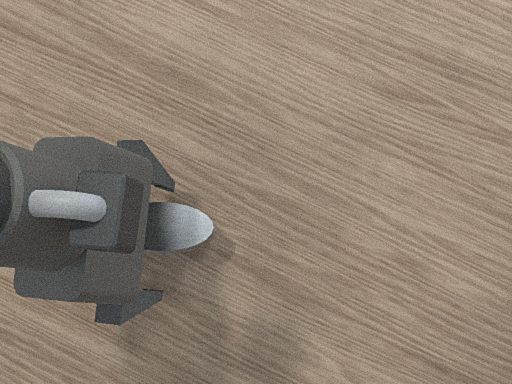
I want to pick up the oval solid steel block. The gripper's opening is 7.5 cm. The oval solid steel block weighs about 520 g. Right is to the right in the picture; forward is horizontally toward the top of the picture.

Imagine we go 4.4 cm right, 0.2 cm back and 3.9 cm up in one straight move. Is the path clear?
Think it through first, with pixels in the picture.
Path of the gripper's tip: (166, 240) to (221, 237)
Height above the table: 1.1 cm to 5.0 cm
Nothing is in the way.
Answer: Yes
